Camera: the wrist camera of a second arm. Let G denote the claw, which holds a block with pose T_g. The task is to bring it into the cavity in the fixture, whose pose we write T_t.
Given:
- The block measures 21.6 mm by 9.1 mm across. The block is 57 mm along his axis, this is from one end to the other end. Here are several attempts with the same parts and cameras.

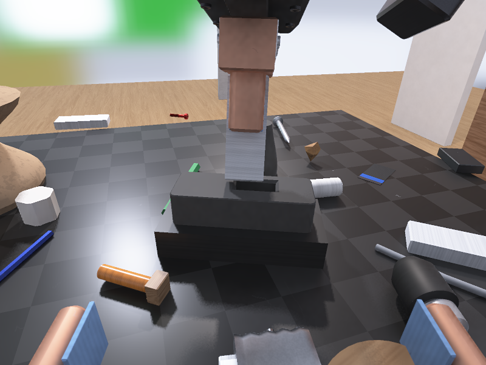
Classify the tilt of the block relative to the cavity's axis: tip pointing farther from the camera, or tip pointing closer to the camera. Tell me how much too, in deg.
Closer, 17°
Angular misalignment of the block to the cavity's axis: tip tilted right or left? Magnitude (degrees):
Left, 1°
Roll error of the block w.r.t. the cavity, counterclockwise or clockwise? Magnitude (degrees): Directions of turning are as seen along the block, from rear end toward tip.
0°
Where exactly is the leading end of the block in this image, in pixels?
[244, 179]
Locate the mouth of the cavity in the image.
[255, 184]
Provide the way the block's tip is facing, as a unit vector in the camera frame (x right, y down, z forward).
[-0.04, 0.98, 0.22]

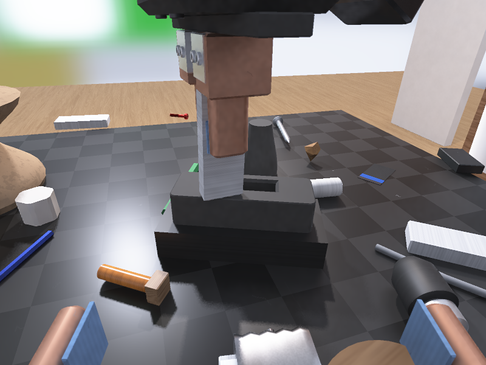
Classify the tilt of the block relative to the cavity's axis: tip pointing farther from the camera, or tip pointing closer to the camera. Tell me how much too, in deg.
Farther, 3°
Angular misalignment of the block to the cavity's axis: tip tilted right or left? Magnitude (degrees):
Left, 1°
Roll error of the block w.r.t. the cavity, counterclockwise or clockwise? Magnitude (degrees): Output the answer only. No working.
Counterclockwise, 27°
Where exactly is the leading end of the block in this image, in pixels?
[221, 194]
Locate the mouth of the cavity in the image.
[255, 184]
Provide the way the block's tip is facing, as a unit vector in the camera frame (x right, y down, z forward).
[-0.05, 0.85, 0.53]

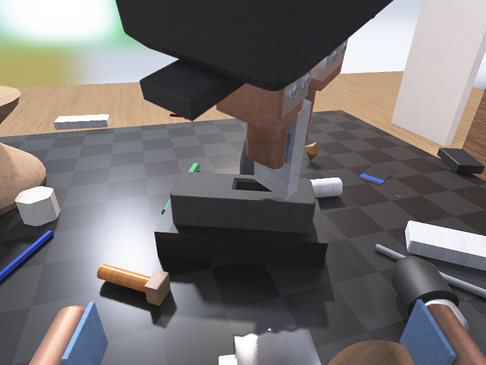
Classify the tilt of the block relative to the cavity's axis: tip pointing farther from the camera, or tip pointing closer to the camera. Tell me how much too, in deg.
Farther, 21°
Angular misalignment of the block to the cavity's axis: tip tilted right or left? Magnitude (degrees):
Right, 1°
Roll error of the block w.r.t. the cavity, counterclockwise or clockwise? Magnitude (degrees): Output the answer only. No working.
Clockwise, 38°
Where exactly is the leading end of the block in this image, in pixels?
[274, 185]
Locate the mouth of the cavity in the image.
[255, 184]
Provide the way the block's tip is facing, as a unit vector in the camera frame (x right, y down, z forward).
[0.03, 0.64, 0.77]

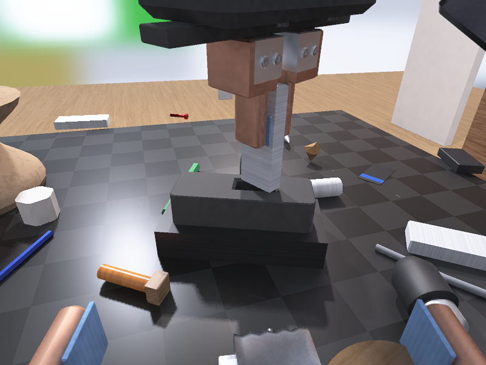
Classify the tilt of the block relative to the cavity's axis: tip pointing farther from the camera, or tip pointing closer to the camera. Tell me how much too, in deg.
0°
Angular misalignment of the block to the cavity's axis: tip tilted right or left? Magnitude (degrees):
0°
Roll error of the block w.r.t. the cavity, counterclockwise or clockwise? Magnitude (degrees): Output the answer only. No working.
Clockwise, 39°
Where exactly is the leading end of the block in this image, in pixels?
[259, 184]
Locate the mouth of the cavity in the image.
[255, 184]
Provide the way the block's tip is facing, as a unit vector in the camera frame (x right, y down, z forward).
[-0.02, 0.87, 0.48]
